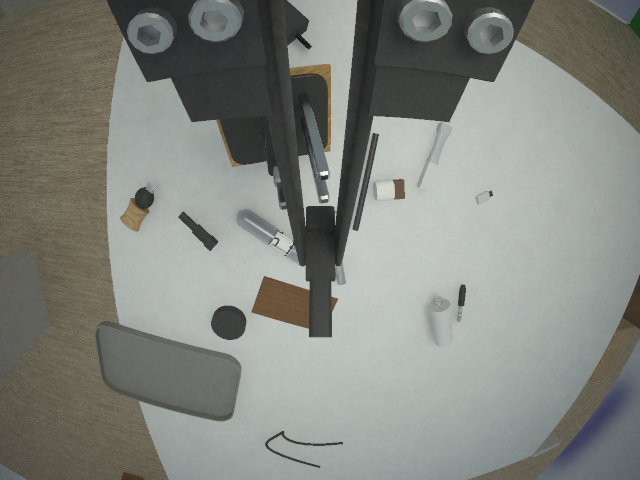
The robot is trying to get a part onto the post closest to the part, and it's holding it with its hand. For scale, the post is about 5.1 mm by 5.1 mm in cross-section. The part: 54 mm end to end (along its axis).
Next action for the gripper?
Tilt the part's tail end 11° to the right and 7° nearer to the camera, pivoting on its leading end. Move the part 3 mm to the right. Then slide it straight on.

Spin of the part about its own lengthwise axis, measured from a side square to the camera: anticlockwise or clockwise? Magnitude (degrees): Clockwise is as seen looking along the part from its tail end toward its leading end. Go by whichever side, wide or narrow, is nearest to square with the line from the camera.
0°
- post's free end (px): [324, 201]
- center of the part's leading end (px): [320, 212]
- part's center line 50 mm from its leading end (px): [320, 326]
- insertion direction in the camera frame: [-0.18, -0.86, 0.48]
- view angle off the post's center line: 54°
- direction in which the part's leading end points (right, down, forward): [0.00, -0.93, 0.36]
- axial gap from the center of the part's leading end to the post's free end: 6 mm
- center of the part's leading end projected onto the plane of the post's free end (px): [318, 201]
